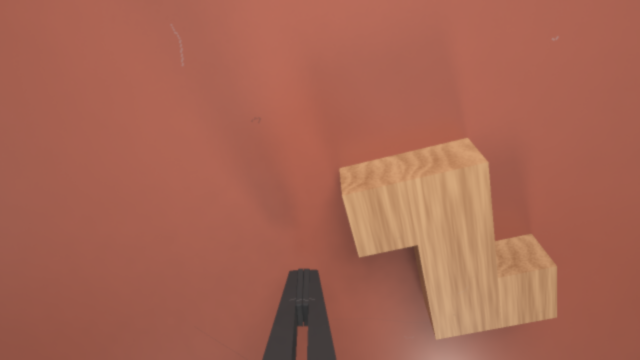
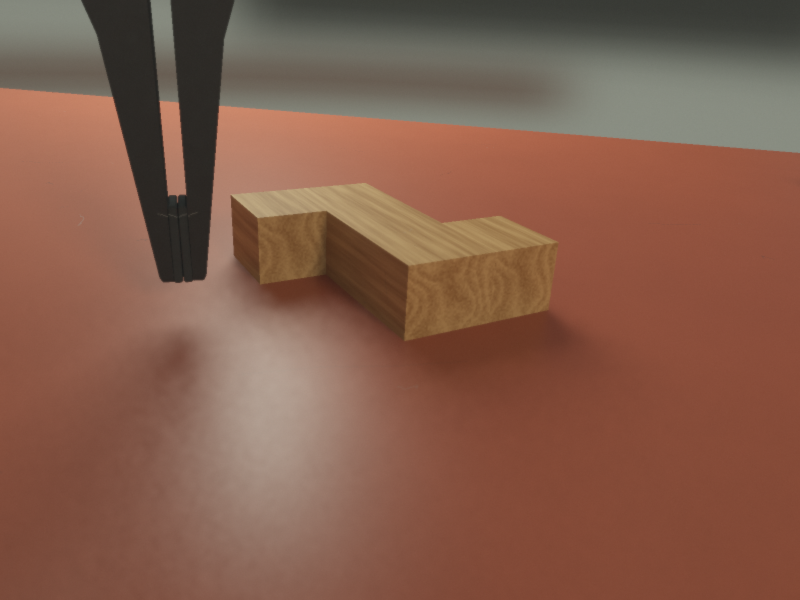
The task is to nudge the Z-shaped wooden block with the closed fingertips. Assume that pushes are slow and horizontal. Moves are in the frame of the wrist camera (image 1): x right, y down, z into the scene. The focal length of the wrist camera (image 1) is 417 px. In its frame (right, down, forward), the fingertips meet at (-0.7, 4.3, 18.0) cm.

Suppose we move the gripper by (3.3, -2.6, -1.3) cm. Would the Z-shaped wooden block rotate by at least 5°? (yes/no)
yes

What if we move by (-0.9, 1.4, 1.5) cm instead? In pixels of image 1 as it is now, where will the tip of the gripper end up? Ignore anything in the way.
(286, 300)

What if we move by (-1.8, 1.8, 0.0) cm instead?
(263, 320)
